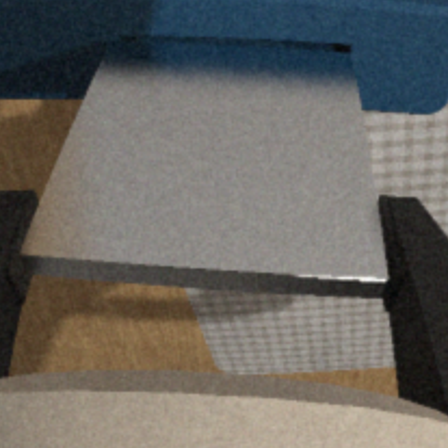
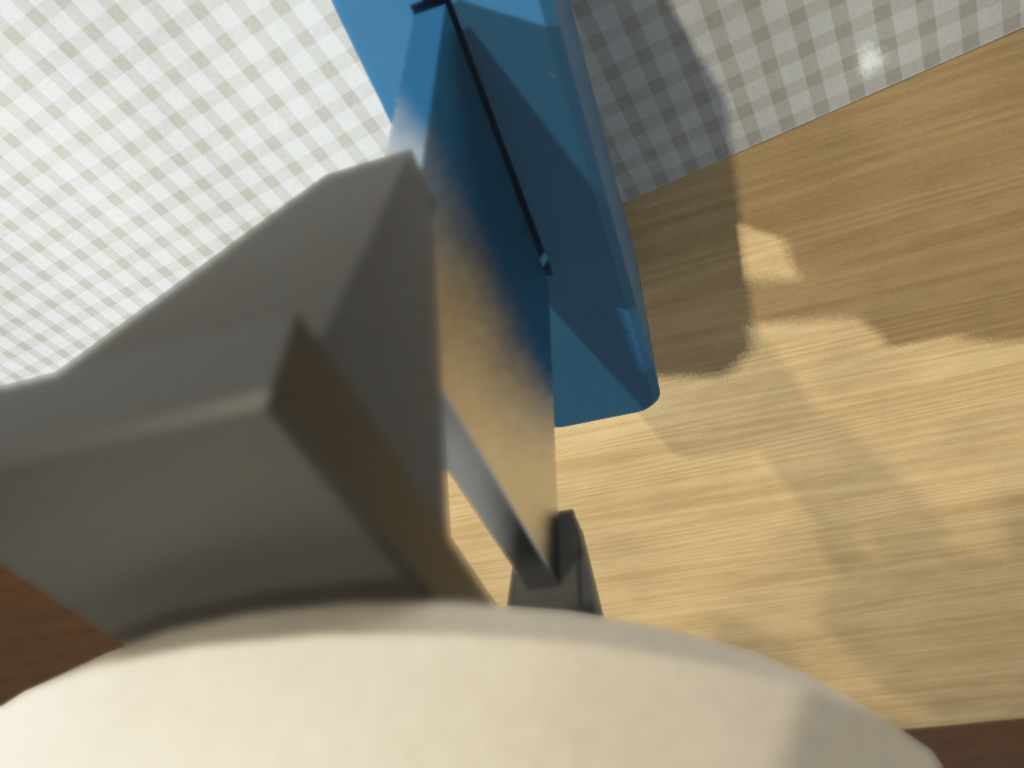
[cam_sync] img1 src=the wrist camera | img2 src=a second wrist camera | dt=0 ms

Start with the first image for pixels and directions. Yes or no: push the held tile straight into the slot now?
Yes. It's lined up and straight, so push it straight in.
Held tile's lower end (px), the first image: (229, 54)
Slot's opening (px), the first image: (229, 49)
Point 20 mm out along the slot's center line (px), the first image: (224, 93)
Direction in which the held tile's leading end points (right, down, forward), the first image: [0.08, -0.71, 0.70]
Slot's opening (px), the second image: (492, 160)
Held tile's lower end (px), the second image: (491, 168)
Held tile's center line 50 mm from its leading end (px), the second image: (483, 368)
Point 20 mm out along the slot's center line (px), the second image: (490, 225)
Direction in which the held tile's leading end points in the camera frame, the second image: [0.01, -0.76, 0.65]
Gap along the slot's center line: 2.8 mm
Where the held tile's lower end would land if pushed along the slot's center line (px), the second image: (491, 159)
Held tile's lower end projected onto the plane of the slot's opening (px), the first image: (230, 48)
